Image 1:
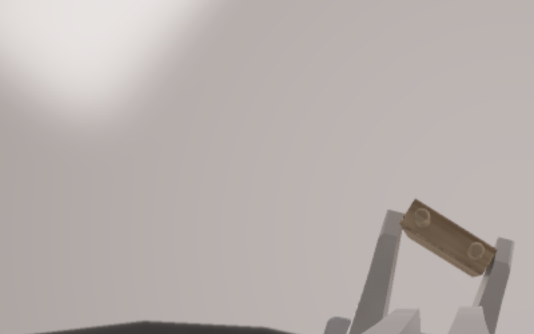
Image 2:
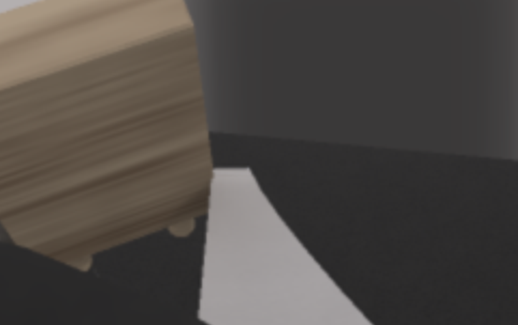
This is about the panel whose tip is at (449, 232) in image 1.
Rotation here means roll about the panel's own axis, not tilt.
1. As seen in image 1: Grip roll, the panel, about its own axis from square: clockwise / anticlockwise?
clockwise
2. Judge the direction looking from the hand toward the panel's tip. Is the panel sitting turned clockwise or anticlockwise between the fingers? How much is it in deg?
18° anticlockwise
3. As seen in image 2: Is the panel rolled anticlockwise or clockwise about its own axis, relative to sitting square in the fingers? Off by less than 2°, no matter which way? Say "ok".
anticlockwise
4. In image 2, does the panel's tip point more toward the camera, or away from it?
away
